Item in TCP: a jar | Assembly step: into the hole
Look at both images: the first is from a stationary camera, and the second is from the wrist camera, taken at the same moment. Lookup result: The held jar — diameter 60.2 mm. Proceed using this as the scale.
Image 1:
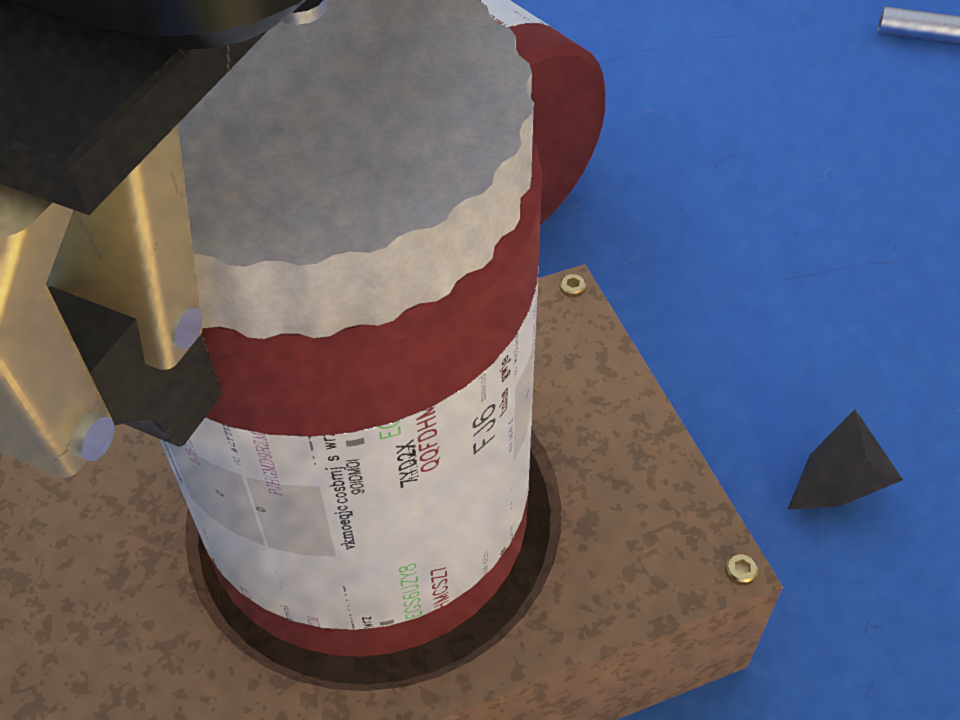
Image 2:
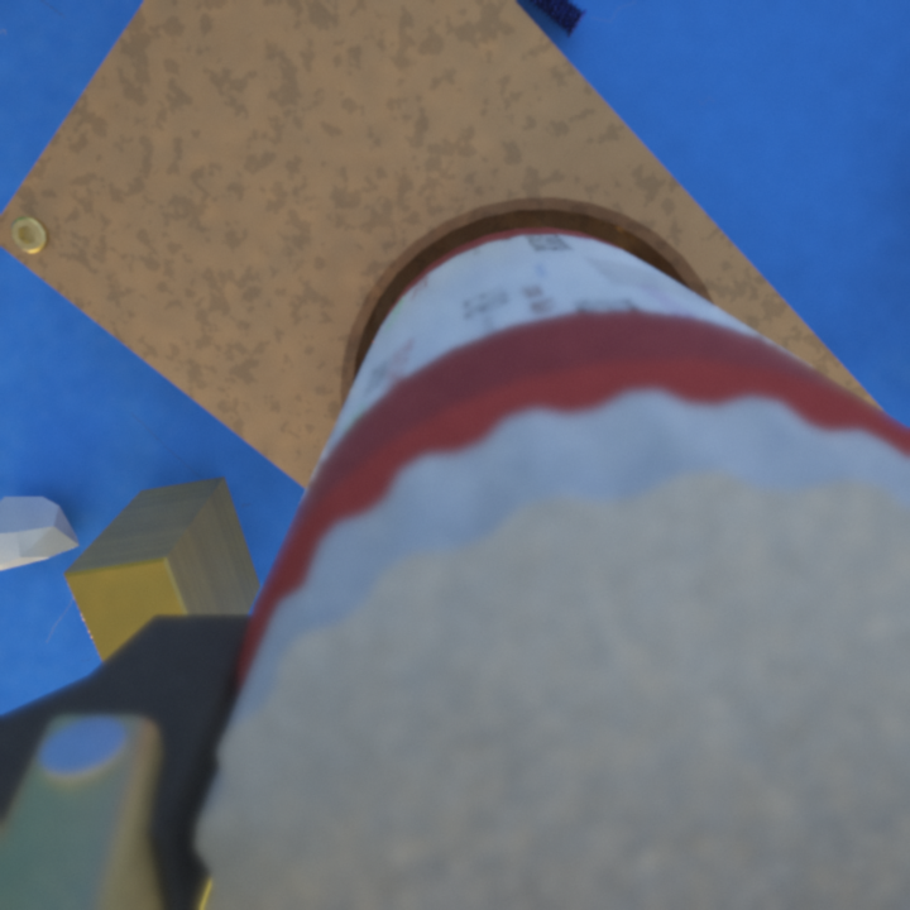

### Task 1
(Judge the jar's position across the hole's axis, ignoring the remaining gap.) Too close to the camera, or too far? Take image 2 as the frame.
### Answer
Too close.

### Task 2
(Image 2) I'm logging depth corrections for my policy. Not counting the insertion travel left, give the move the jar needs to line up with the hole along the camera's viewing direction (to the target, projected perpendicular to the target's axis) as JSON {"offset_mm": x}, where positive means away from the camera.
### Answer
{"offset_mm": 1.0}
